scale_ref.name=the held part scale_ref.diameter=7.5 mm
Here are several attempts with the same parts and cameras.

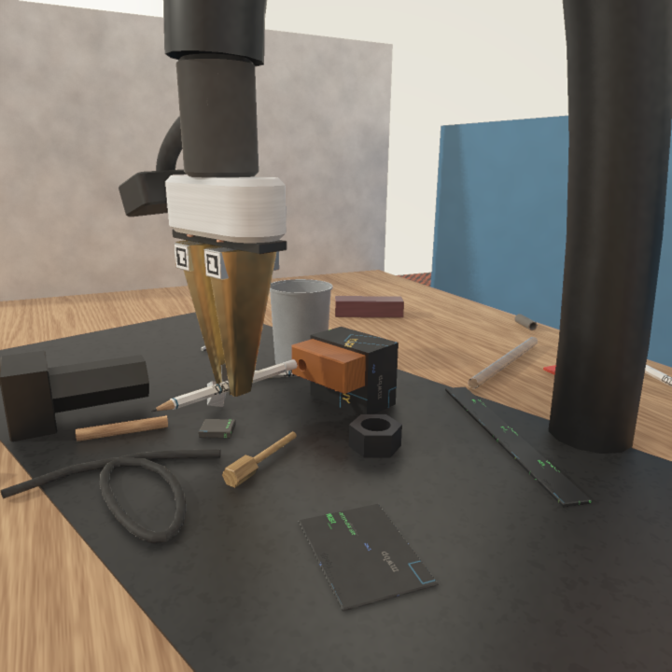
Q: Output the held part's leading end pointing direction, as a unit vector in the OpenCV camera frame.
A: [0.70, -0.21, 0.68]

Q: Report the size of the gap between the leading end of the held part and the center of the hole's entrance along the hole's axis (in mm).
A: 5 mm

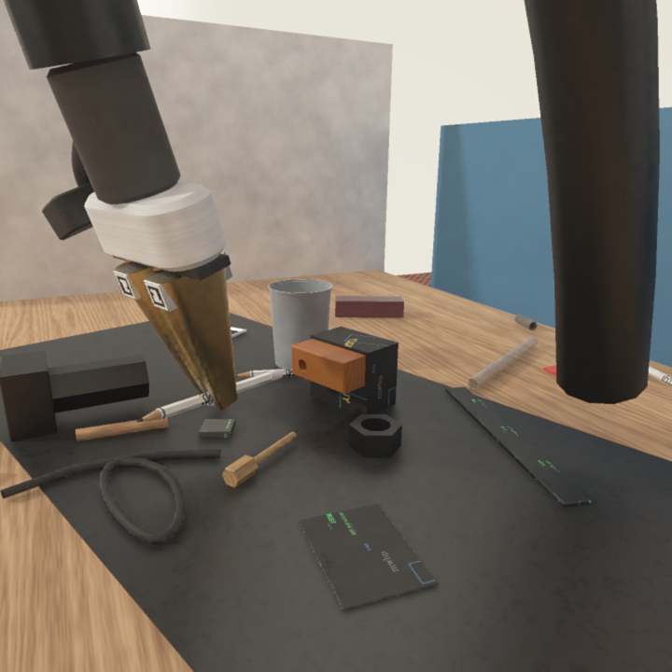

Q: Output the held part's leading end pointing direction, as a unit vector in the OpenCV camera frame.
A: [0.63, -0.19, 0.76]

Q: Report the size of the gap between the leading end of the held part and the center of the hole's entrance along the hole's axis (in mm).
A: 22 mm

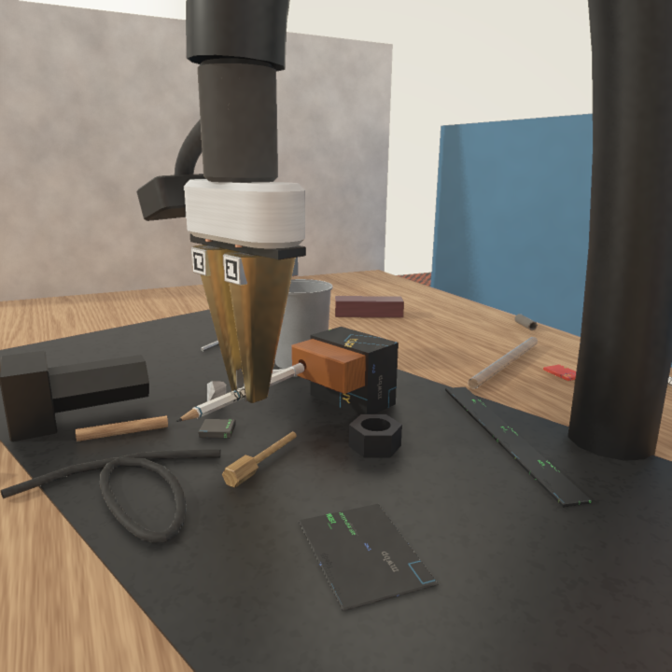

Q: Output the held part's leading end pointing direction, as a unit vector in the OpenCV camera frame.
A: [0.59, -0.23, 0.77]

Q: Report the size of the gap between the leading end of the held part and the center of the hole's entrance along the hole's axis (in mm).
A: 1 mm
